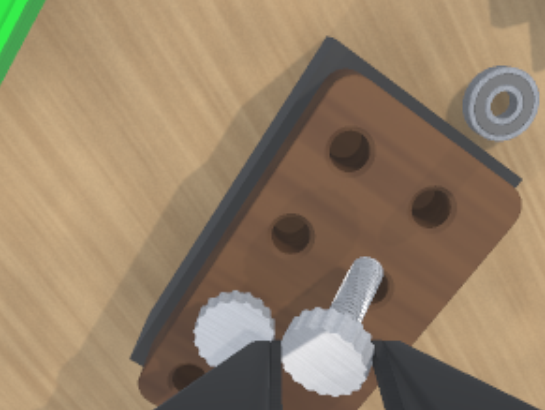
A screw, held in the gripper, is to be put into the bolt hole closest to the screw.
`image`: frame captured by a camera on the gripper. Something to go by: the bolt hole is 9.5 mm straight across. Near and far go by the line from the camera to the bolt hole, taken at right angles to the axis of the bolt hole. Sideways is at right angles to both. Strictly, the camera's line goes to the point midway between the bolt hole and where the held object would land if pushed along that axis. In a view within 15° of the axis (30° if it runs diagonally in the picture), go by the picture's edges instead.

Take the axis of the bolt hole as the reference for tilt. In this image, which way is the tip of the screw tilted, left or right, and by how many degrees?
Right, 27 degrees
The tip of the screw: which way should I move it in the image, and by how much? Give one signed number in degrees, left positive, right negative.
27°
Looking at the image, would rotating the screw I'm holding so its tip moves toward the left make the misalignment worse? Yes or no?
No
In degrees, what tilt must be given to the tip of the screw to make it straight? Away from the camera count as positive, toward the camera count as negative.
+8°
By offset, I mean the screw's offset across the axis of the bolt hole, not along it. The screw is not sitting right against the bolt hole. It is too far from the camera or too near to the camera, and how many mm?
Too near to the camera, by 7.6 mm.
